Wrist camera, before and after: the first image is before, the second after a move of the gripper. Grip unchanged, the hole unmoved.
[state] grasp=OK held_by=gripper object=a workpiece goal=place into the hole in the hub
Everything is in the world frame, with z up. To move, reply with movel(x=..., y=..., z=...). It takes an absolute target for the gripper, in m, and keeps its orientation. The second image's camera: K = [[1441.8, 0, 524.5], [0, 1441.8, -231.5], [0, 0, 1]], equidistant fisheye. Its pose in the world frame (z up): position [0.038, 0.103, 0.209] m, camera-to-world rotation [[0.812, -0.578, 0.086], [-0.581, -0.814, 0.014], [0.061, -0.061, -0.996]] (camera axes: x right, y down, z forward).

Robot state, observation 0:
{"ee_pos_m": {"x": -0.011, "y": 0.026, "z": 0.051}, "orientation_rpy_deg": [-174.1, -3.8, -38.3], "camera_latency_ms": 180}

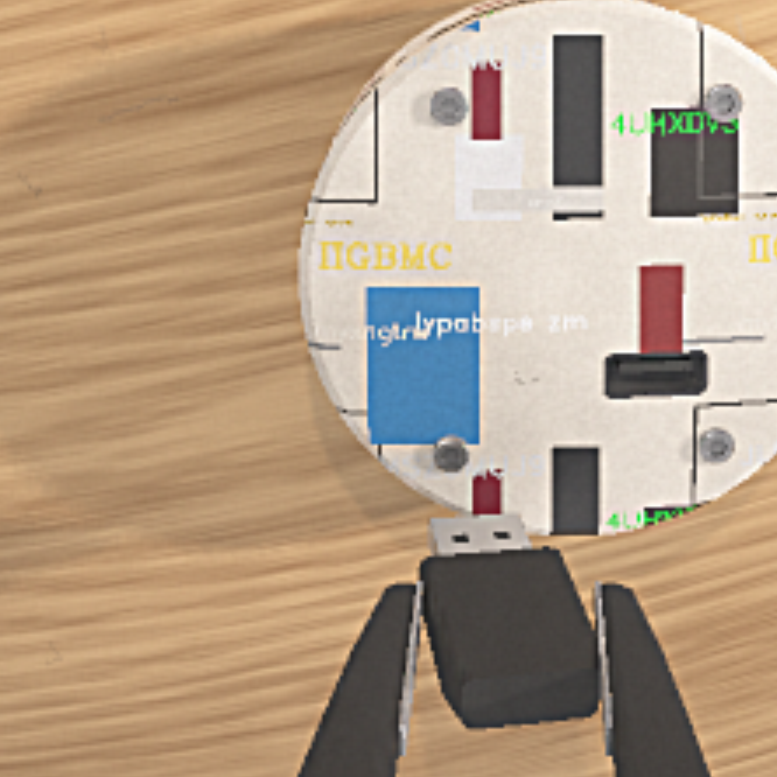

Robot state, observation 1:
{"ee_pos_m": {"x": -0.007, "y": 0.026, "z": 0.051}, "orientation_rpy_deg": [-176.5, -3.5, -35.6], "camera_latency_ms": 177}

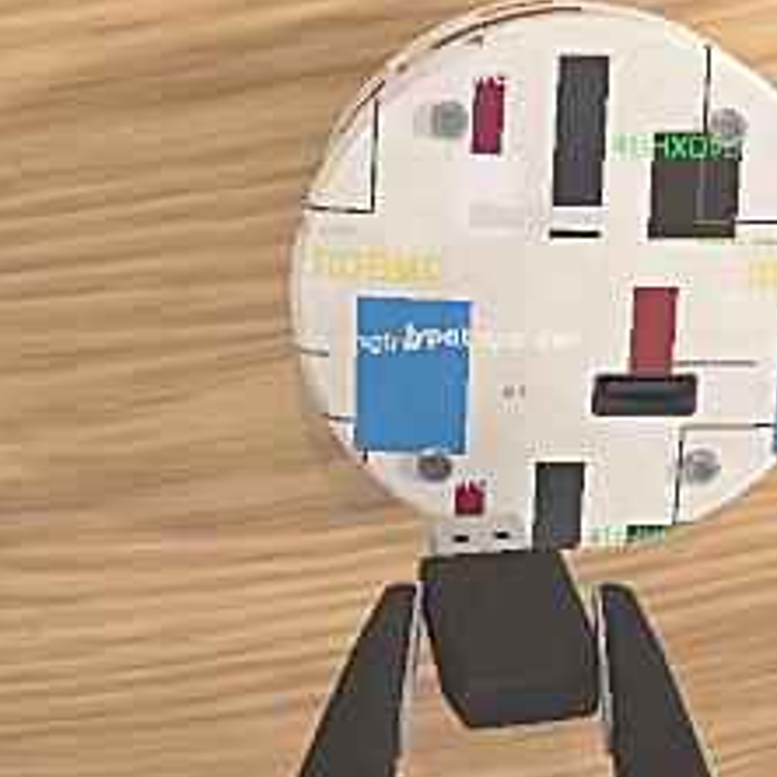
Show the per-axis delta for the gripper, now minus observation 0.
{"x": 0.004, "y": 0.000, "z": 0.000}
